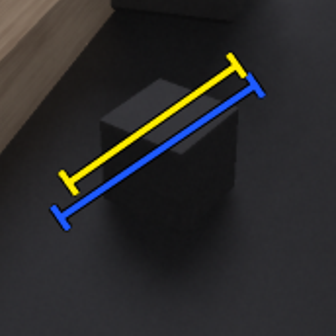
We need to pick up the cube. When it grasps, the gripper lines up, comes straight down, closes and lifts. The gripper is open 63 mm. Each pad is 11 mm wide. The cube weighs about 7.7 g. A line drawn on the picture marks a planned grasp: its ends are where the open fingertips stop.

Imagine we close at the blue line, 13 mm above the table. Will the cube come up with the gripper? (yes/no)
yes
